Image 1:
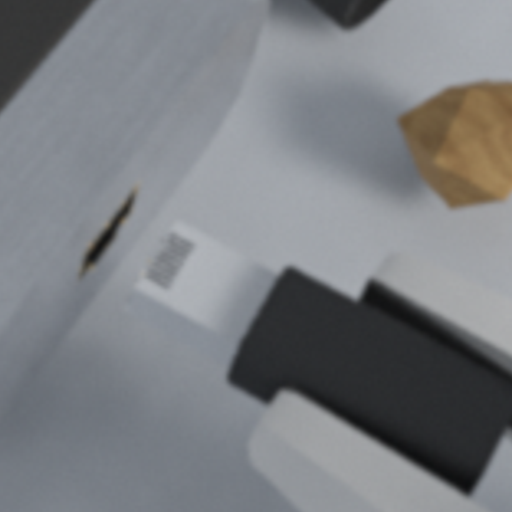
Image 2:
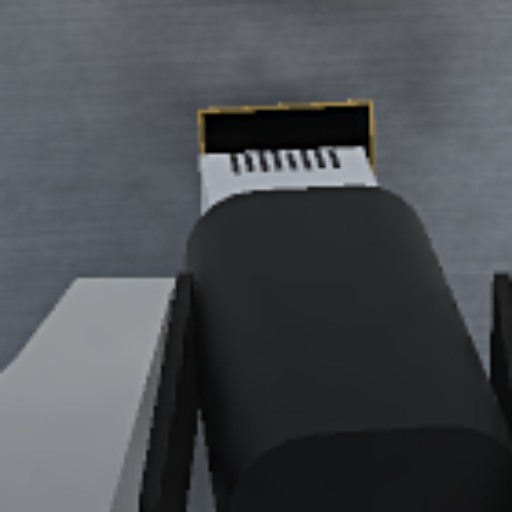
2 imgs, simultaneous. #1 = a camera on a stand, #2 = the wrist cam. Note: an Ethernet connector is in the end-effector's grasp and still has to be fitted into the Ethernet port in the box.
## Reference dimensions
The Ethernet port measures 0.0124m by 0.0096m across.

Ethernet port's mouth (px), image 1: [108, 232]
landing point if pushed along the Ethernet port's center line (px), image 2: [279, 157]
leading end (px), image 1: [149, 265]
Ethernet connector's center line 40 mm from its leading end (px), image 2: [359, 472]
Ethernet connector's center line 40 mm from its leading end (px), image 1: [438, 421]
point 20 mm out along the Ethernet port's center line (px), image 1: [241, 316]
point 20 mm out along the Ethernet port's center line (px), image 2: [297, 267]
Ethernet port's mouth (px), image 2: [288, 155]
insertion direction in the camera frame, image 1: [-0.81, -0.51, 0.29]
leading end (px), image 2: [281, 192]
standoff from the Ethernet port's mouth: 6.8 mm
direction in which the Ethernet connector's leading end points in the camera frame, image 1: [-0.85, -0.45, 0.25]
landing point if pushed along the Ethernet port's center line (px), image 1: [105, 236]
